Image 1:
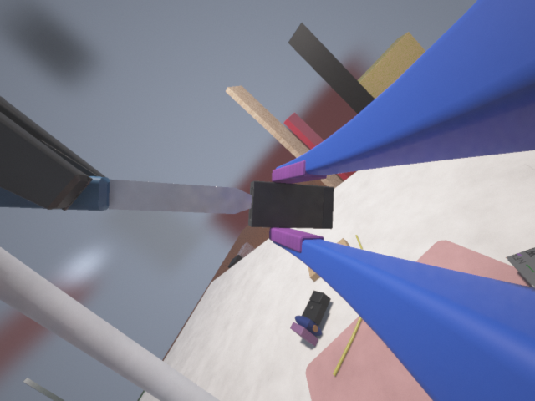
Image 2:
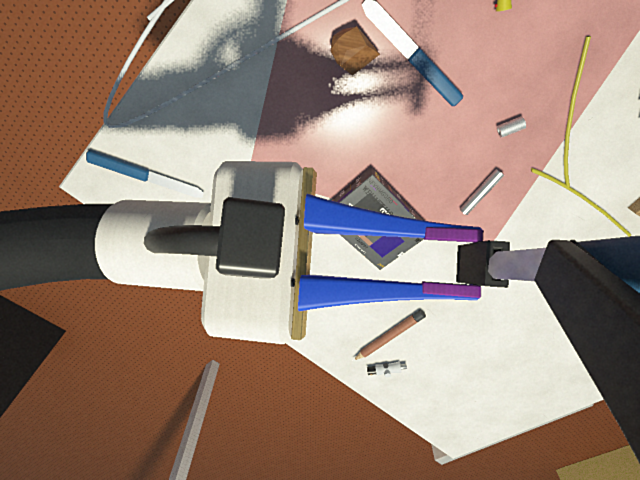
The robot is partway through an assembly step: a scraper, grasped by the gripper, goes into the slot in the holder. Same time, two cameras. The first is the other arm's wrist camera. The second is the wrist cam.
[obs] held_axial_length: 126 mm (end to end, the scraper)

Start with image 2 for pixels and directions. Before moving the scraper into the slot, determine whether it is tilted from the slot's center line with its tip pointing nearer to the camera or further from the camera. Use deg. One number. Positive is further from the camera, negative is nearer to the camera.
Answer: 0

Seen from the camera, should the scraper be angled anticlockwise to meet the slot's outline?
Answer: Yes

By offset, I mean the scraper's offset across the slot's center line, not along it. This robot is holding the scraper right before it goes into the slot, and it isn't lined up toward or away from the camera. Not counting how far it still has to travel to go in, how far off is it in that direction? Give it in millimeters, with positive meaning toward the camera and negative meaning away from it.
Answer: +4 mm

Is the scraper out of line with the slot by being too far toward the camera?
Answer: Yes

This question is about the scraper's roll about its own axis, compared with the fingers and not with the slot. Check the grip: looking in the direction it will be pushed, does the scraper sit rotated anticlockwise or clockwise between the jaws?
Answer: It sits rotated clockwise between the jaws.

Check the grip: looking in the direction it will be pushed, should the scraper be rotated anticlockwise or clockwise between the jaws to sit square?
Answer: It should be rotated anticlockwise between the jaws.

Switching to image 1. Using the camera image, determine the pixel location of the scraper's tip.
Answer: [251, 201]

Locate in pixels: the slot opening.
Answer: [251, 203]

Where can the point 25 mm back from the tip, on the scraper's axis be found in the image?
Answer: [198, 198]

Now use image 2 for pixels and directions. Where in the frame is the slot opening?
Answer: [497, 263]

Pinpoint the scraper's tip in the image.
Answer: [489, 265]

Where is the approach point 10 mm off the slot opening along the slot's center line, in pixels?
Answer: [507, 263]

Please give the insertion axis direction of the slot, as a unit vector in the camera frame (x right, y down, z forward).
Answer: [0.03, 0.07, 1.00]

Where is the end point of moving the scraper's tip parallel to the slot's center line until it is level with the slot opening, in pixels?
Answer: [488, 265]

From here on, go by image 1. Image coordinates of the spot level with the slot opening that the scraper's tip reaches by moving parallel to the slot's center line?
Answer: [252, 201]
